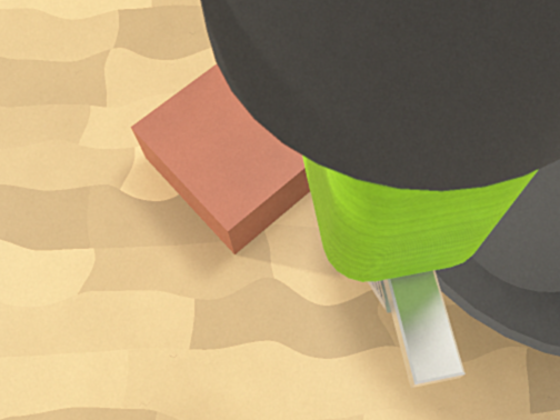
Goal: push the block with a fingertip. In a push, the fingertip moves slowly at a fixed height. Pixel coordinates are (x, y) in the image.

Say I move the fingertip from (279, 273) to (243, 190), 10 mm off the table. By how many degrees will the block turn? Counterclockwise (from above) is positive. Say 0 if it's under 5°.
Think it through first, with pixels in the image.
In the image, it goes mostly up.
The center of mass is at (231, 154). Projected to the push's height, it's at (232, 159).
The push's line passes through the center of mass.
Pushing up, through the center of mass, slides it with almost no turn.
Answer: 0
